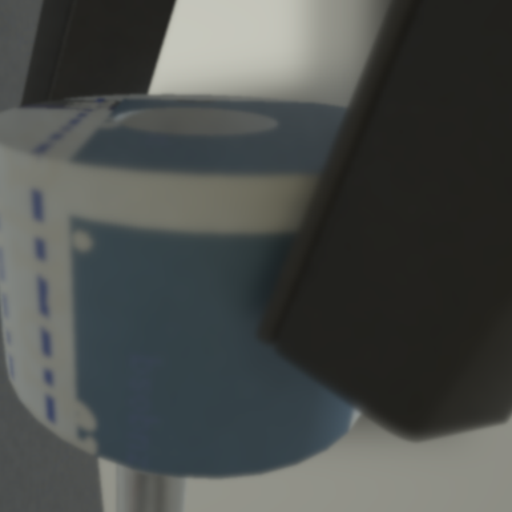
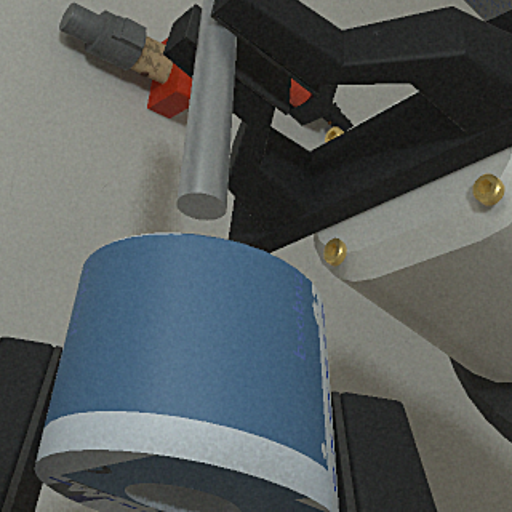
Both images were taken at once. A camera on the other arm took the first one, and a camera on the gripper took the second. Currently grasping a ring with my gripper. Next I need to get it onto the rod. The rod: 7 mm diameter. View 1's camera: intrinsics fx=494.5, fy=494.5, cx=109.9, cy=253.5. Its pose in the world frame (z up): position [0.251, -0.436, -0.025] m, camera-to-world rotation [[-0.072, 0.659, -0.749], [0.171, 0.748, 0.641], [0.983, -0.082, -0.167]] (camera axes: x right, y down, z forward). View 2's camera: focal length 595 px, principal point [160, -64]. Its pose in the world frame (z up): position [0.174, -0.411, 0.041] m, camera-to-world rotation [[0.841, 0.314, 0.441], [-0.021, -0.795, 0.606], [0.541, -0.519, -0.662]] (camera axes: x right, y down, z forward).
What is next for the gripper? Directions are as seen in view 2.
Move the ring 2 mm away from the viewer. Then slide it straight on.
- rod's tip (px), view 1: [152, 445]
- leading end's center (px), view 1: [178, 340]
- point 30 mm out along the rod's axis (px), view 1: [166, 128]
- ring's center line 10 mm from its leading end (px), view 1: [186, 232]
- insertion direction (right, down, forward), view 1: [0.00, 0.91, 0.42]
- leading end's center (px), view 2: [199, 294]
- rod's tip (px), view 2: [201, 206]
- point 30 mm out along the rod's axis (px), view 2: [173, 496]
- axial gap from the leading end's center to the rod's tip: 12 mm
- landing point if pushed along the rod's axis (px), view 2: [207, 201]
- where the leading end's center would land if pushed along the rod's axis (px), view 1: [172, 445]
